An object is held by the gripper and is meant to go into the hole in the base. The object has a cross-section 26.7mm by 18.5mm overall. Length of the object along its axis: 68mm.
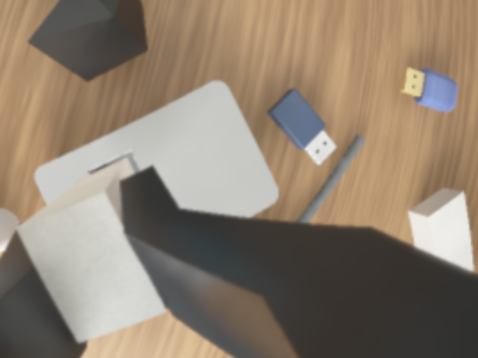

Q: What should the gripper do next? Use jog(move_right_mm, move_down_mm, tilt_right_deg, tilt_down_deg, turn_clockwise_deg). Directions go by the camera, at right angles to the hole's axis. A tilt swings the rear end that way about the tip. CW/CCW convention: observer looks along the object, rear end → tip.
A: jog(0.1, 0.0, 0, 0, 0)
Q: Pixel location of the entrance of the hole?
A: [124, 190]
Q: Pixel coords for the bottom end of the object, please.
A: [119, 202]
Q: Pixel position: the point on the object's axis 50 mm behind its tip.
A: [102, 244]
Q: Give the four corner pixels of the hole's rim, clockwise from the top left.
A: [89, 171], [130, 151], [159, 209], [118, 228]
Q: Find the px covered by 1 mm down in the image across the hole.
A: 2.4
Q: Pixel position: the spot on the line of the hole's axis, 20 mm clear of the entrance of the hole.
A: [120, 200]
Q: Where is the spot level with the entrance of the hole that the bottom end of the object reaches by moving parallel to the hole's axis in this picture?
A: [124, 190]
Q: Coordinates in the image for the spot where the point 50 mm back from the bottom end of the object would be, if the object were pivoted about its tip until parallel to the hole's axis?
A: [102, 244]
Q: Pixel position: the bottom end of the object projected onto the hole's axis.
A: [119, 202]
